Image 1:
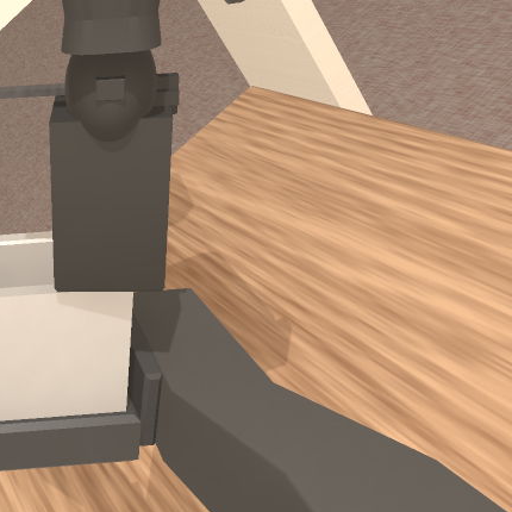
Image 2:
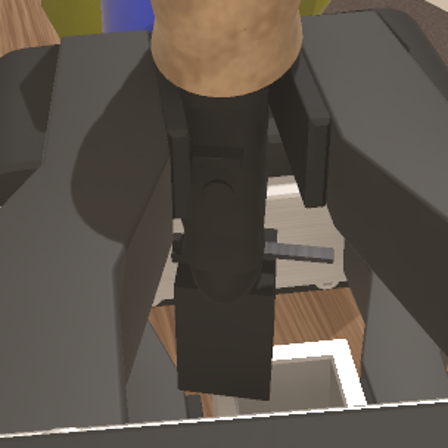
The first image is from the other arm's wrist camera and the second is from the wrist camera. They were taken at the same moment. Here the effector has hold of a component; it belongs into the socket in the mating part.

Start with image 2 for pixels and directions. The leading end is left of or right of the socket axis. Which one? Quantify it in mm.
Left, 8 mm
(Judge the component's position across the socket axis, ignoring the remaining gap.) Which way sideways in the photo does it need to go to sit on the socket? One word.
right
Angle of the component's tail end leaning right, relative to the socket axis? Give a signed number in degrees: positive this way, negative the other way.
2
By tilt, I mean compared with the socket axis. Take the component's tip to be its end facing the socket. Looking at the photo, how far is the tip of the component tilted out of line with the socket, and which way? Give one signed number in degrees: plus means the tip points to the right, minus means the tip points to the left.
-2°
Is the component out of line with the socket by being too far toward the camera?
No
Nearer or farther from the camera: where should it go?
nearer
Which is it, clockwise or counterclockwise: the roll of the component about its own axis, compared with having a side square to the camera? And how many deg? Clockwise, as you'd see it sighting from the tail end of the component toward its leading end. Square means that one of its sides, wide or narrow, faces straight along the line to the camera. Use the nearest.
Clockwise, 5°
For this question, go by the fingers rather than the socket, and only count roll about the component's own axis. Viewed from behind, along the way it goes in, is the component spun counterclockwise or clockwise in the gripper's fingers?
clockwise
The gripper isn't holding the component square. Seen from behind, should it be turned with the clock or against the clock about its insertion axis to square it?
It should be turned against the clock.
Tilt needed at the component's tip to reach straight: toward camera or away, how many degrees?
Away, 2°
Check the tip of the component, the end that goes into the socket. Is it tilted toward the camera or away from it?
Toward the camera
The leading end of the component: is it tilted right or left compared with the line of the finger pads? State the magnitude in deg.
0°
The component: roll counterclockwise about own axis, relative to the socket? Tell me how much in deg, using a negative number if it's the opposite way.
-14
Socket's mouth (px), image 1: (37, 260)
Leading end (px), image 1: (108, 268)
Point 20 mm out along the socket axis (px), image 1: (37, 94)
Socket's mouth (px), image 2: (291, 404)
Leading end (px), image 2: (227, 361)
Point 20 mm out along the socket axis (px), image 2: (290, 296)
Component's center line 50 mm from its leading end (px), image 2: (226, 39)
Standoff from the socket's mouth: 1 mm
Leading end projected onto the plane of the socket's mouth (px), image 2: (227, 367)
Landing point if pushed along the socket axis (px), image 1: (108, 278)
